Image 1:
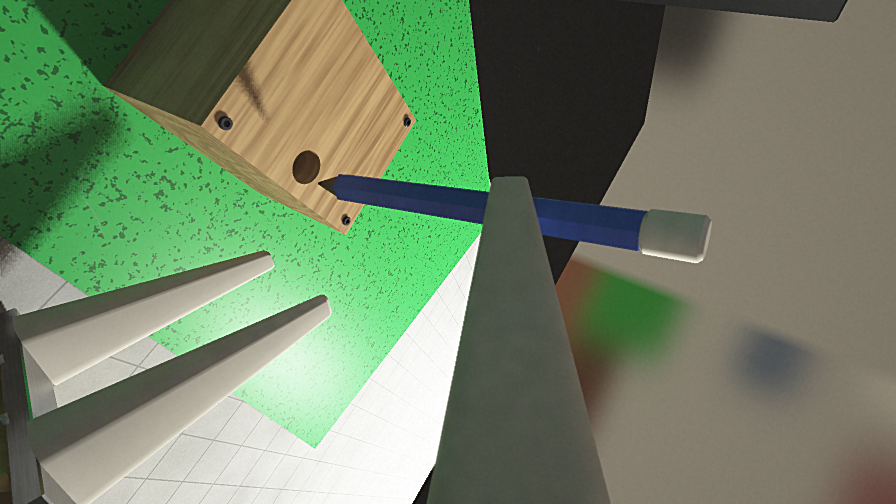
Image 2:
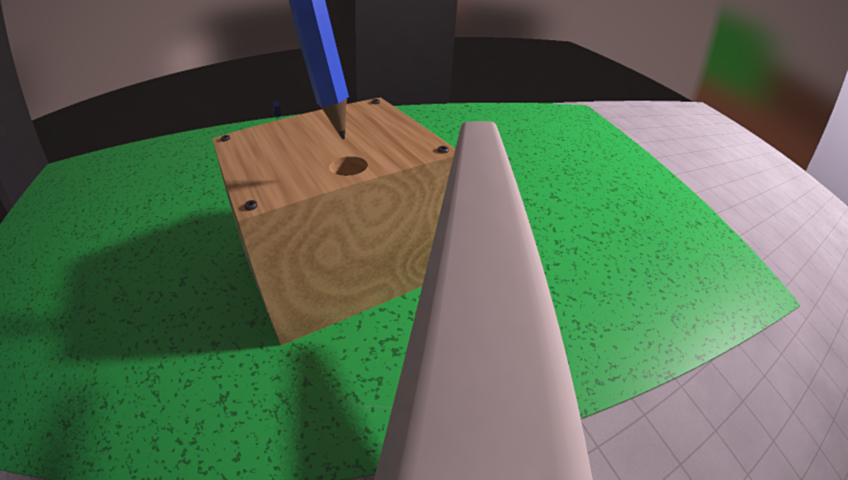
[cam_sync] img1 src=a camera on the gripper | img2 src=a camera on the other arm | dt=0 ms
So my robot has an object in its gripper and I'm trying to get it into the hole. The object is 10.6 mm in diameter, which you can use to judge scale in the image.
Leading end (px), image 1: [319, 183]
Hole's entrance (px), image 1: [306, 167]
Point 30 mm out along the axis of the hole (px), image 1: [360, 189]
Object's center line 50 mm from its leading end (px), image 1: [420, 198]
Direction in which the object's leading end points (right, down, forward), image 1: [-0.81, -0.18, 0.56]
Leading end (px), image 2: [343, 138]
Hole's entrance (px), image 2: [348, 165]
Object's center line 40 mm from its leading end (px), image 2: [312, 22]
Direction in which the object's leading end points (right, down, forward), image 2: [0.16, 0.76, 0.63]
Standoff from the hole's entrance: 14 mm
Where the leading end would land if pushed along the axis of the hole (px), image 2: [345, 173]
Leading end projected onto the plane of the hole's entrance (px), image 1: [295, 173]

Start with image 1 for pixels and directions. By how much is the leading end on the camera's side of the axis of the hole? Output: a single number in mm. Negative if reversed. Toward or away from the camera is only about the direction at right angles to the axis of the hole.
+4

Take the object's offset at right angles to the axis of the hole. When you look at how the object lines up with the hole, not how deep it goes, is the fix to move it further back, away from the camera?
Yes

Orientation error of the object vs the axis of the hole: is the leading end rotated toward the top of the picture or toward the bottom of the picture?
Down

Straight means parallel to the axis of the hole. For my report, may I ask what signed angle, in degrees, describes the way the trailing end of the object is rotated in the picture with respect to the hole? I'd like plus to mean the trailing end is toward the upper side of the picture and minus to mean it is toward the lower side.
+10°

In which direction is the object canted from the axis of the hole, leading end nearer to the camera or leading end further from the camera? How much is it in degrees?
Further, 7°
